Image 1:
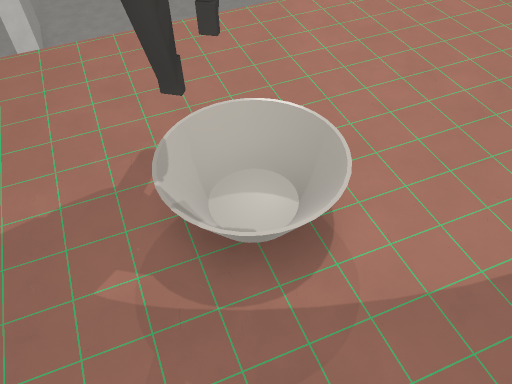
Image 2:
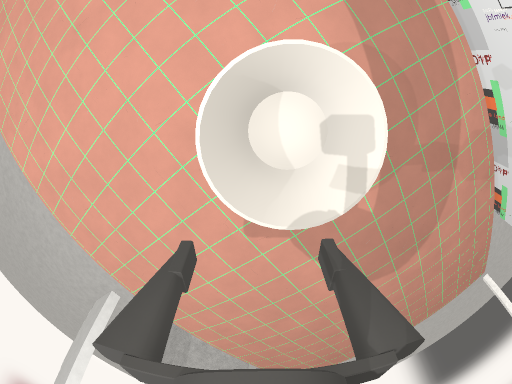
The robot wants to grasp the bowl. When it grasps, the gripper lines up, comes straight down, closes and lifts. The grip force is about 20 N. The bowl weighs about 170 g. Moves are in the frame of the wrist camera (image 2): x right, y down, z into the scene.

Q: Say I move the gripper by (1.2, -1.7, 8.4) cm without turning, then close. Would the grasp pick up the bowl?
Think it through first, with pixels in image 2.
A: Open fingertips: (229, 212) and (308, 211)
Their height above the table: 3.7 cm
Way in: a finger hits the bowl at (313, 226).
Answer: No

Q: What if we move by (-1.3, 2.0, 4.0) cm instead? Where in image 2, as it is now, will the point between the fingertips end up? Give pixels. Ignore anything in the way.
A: (241, 261)

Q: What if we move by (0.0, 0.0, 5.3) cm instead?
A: (257, 235)

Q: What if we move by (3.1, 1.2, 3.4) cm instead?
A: (295, 254)
